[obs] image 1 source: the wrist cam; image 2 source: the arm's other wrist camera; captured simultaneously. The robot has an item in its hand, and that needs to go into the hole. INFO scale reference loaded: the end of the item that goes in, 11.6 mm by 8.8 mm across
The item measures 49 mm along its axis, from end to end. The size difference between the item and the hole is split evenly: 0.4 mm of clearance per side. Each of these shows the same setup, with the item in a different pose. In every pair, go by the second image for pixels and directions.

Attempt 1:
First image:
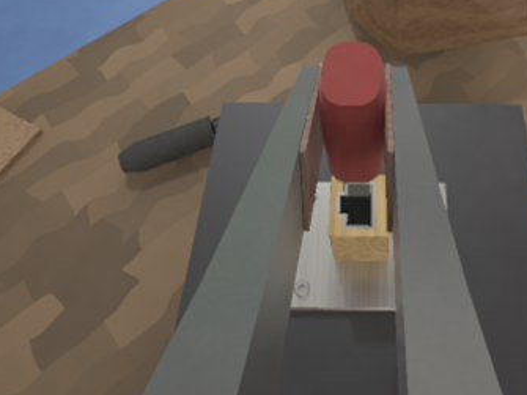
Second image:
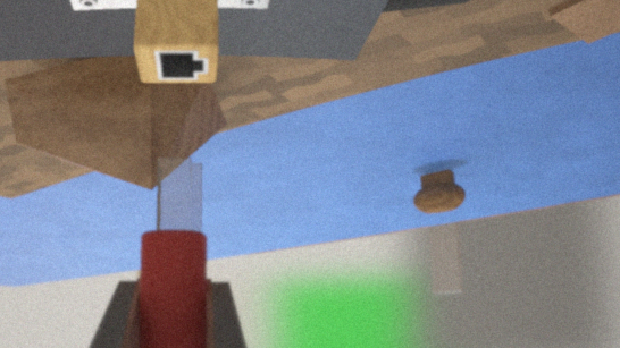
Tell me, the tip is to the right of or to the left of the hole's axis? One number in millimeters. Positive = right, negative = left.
0.0
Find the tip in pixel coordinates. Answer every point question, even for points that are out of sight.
[175, 165]

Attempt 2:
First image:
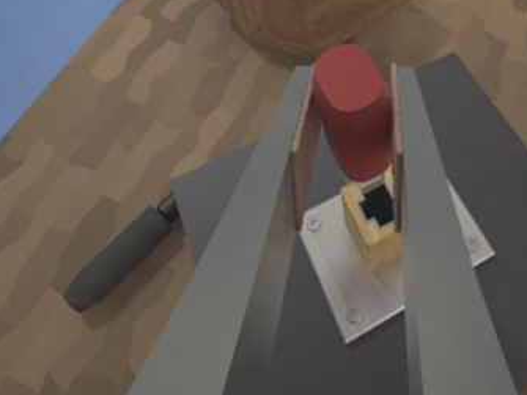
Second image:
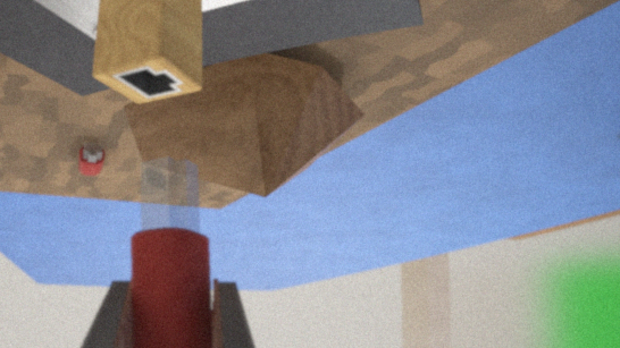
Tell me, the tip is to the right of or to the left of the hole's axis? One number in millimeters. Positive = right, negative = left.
5.0
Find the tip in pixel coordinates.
[169, 166]
